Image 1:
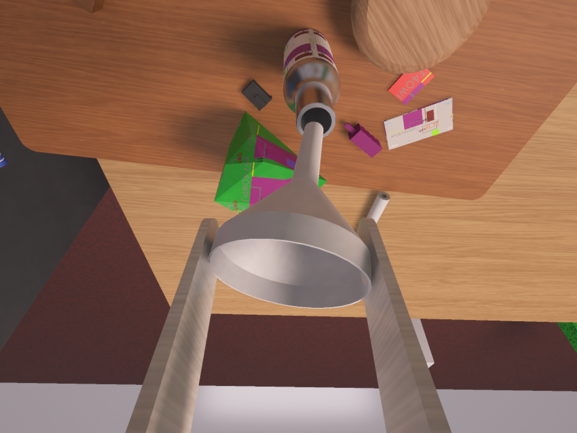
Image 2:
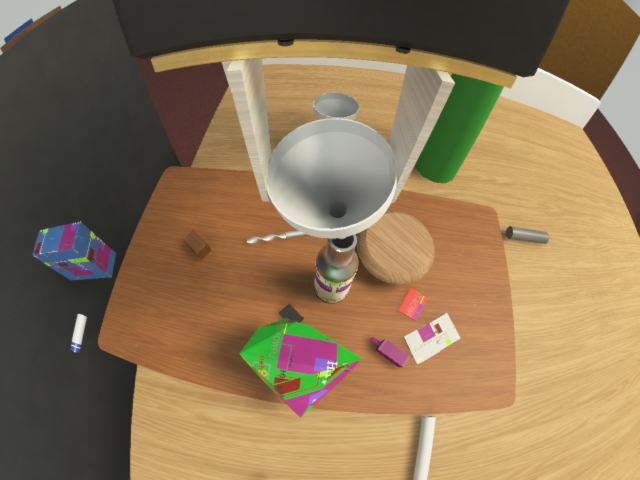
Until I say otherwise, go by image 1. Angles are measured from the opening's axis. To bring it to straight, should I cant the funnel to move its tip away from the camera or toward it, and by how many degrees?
Tip away from the camera, 8°

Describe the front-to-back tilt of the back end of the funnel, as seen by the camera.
Leaning away from the camera

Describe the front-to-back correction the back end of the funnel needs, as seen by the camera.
Leaning toward the camera

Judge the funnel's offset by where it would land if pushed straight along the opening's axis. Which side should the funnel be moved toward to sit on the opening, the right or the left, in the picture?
right

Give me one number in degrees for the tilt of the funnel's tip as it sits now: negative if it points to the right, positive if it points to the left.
-11°
